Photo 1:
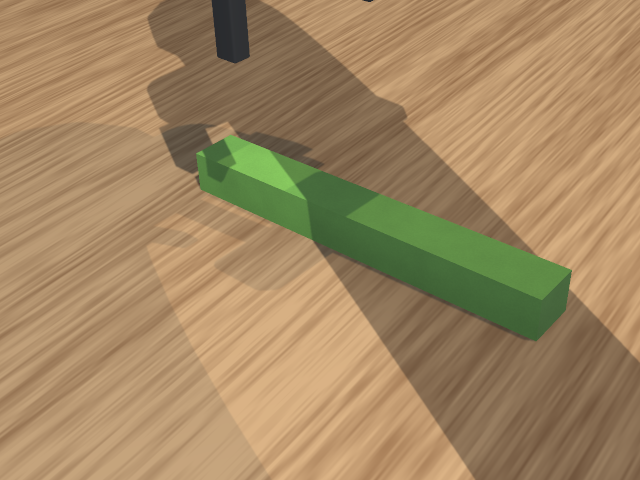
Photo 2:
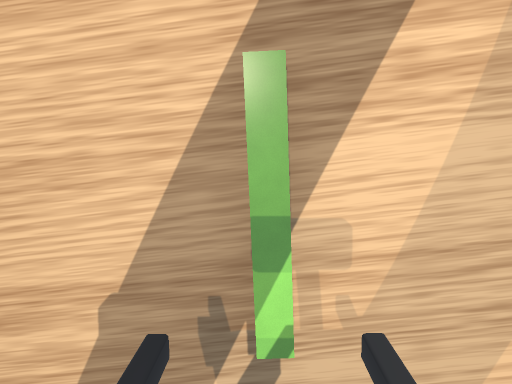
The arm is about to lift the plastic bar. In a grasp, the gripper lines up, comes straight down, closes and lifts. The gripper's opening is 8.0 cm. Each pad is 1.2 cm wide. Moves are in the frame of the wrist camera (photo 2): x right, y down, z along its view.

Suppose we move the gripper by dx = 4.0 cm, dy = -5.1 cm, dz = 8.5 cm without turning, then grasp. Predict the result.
A finger hits the plastic bar on the way in.

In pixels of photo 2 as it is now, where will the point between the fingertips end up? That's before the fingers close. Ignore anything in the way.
(319, 212)
